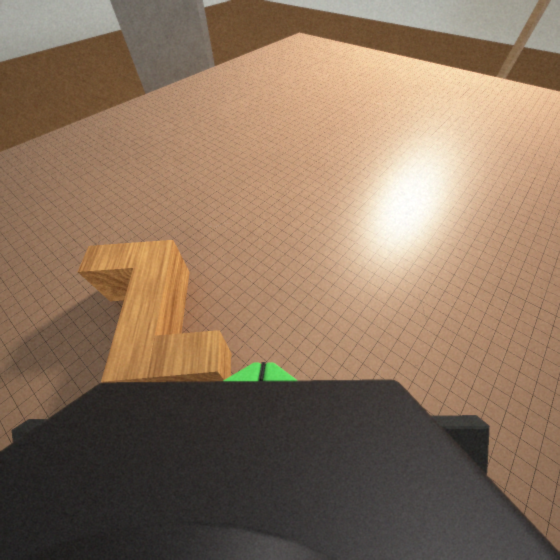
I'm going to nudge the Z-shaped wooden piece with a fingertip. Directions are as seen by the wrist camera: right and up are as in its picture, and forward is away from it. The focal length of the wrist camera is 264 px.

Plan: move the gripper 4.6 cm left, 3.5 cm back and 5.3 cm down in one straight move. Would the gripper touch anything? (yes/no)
no
